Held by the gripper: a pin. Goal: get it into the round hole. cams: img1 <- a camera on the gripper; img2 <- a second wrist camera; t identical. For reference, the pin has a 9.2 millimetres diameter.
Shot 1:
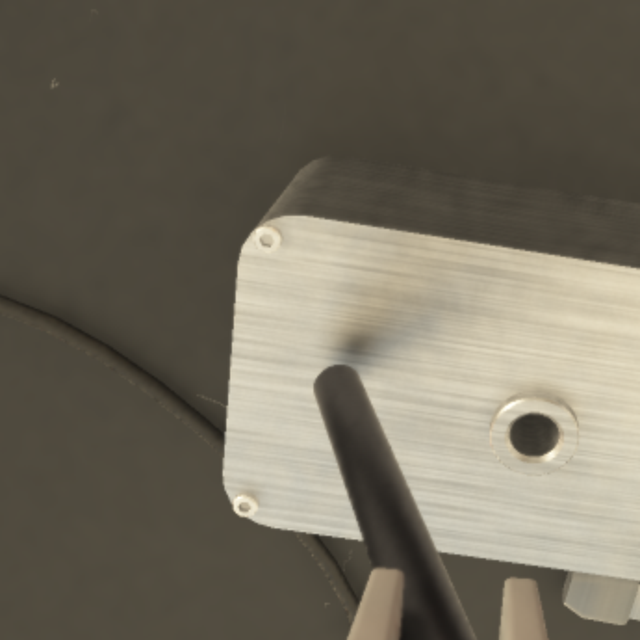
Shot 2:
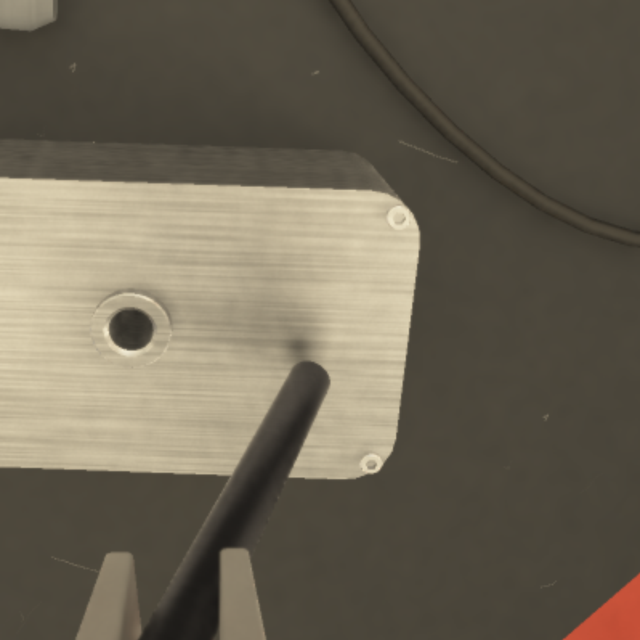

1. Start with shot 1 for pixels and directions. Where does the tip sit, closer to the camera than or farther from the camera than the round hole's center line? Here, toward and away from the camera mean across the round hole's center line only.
closer
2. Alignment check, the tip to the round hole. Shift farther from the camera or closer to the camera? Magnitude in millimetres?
farther, 8.9 mm
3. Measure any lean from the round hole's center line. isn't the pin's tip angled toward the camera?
no
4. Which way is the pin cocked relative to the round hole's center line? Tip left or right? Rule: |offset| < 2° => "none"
left
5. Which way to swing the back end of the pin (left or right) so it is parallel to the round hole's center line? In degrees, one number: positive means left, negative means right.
20.3
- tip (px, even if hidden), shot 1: (336, 383)
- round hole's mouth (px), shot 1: (534, 438)
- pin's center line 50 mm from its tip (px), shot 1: (399, 544)
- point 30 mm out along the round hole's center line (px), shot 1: (540, 536)
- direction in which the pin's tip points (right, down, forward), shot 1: [-0.33, -0.31, 0.89]
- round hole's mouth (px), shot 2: (130, 332)
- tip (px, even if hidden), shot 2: (311, 376)
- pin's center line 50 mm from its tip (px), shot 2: (235, 523)
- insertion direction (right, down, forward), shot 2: [0.02, -0.32, 0.95]
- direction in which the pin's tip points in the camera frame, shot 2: [0.36, -0.35, 0.87]
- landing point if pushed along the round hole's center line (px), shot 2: (309, 369)
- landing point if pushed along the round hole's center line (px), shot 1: (339, 374)
